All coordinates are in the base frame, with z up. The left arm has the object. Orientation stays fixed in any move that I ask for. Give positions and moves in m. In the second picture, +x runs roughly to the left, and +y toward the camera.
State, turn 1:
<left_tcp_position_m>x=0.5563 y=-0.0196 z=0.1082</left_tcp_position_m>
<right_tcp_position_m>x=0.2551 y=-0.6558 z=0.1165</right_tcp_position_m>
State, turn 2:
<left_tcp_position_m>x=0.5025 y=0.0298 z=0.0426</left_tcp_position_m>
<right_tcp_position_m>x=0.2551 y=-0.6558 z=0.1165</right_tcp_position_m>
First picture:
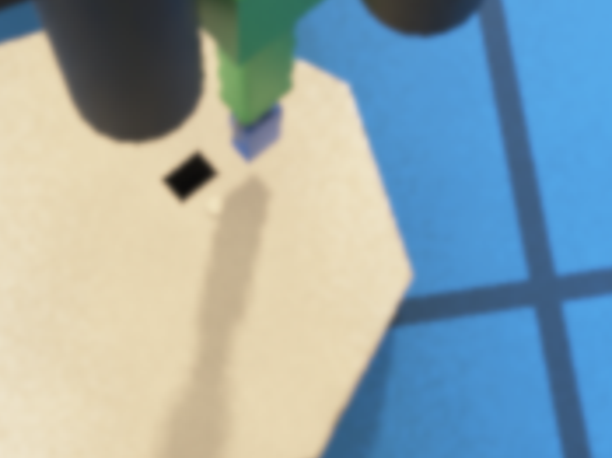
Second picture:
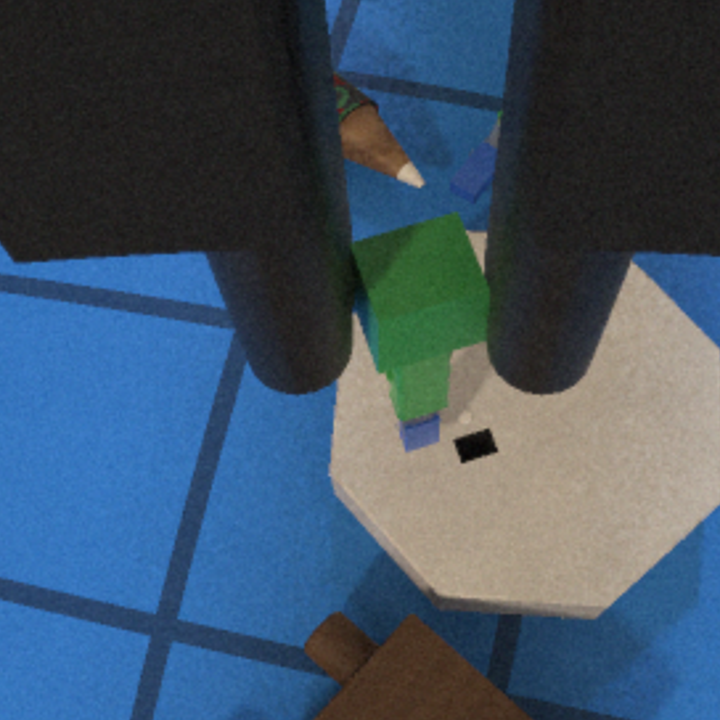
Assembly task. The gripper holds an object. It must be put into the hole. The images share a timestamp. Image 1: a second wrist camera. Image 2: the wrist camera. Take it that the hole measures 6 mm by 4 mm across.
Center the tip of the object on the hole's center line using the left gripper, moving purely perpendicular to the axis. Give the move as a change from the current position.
x=-0.0088 y=0.0005 z=0.0000

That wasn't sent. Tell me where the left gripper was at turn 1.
x=0.5563 y=-0.0196 z=0.1082

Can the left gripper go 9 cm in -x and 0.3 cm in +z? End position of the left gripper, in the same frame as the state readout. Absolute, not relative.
x=0.4125 y=0.0298 z=0.0456
